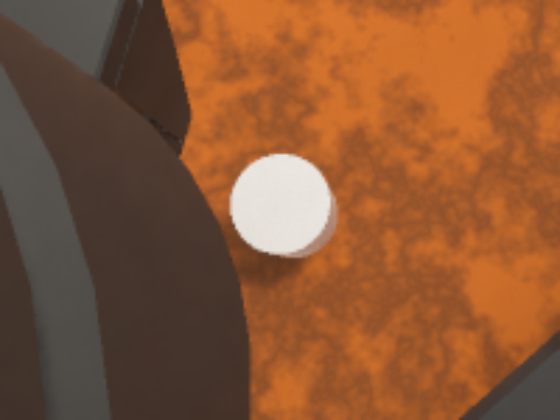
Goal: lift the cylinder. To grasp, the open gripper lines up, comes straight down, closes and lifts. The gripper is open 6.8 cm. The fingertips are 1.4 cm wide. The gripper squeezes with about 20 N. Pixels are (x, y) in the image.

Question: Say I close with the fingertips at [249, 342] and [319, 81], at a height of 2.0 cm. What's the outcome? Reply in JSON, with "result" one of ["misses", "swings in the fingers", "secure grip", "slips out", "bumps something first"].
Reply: {"result": "secure grip"}
